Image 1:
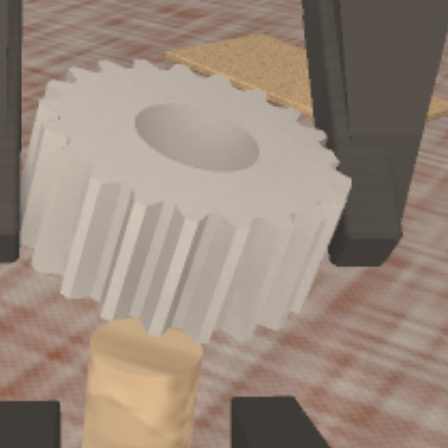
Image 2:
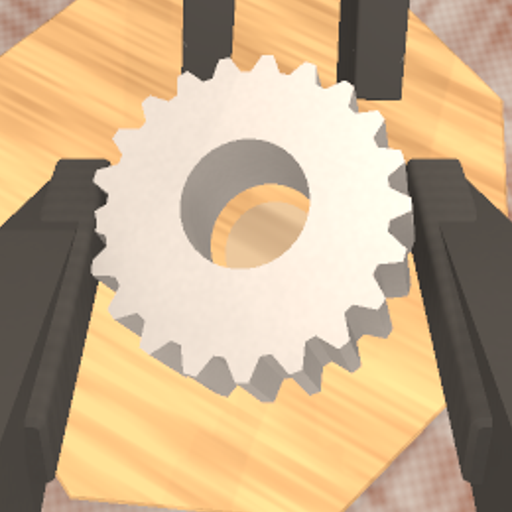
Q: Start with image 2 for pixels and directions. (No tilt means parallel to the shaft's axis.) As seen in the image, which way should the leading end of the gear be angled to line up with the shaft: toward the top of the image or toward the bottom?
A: top
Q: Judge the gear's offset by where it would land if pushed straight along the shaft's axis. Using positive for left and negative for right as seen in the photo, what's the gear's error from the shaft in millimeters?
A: +0.7 mm
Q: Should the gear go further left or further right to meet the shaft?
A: right
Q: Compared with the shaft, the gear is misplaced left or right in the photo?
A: Left
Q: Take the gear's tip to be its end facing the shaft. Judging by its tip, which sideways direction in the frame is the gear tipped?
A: Right
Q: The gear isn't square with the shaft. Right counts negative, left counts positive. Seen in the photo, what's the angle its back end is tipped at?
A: 9°
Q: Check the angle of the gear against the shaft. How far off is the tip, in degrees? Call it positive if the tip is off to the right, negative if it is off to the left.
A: +9°
